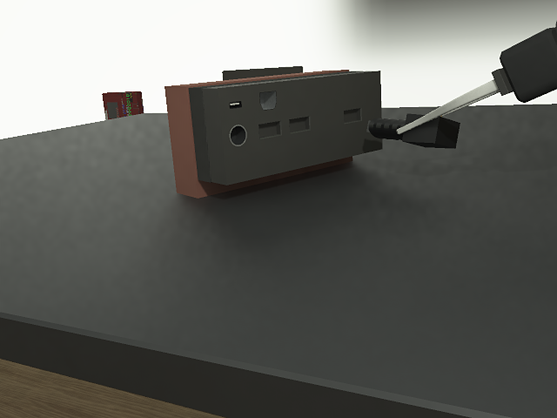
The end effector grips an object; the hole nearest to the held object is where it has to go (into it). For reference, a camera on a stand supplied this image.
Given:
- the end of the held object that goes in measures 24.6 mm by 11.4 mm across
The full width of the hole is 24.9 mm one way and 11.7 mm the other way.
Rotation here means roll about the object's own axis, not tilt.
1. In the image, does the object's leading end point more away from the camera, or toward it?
away

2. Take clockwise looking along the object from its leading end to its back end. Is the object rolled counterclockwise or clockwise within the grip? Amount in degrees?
counterclockwise, 19 degrees

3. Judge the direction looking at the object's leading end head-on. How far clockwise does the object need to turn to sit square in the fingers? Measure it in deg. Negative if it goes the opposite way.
19

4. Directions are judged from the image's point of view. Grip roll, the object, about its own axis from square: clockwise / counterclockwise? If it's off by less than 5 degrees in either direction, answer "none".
clockwise

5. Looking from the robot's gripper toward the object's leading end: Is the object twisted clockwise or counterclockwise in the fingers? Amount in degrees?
clockwise, 19 degrees
